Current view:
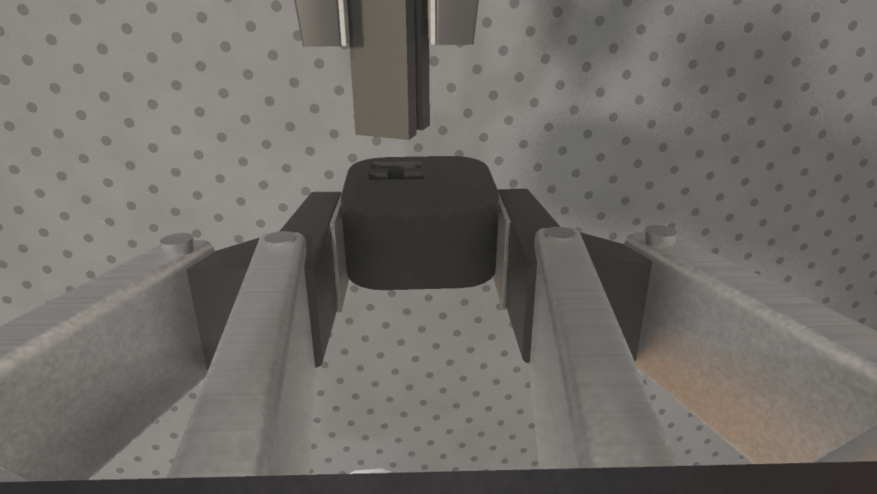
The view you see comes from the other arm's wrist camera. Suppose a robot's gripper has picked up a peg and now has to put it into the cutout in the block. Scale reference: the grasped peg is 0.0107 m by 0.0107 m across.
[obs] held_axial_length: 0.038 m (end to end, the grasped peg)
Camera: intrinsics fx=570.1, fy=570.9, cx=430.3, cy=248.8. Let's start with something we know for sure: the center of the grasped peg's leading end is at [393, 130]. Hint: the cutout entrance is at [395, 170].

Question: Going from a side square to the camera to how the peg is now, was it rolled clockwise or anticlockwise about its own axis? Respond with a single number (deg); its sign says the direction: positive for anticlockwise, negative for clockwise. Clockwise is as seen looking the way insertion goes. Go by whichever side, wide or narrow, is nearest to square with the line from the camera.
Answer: -24

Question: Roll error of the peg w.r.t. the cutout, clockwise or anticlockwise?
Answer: Clockwise

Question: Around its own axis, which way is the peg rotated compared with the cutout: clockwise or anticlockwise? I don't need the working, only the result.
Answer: Clockwise

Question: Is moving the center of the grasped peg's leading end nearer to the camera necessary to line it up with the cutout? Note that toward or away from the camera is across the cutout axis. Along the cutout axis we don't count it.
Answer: No

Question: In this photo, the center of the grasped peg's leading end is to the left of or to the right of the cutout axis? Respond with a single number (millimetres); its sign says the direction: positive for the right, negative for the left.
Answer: 0

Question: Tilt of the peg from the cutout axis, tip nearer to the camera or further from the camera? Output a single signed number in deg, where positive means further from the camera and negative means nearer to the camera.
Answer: 0

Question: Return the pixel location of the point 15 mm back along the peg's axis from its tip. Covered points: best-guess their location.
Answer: [390, 46]

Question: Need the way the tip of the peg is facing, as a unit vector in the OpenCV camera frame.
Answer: [0.01, 0.89, 0.45]

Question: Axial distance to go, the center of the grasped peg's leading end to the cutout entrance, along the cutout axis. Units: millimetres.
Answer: 10 mm

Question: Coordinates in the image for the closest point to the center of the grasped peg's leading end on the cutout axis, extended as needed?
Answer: [394, 122]
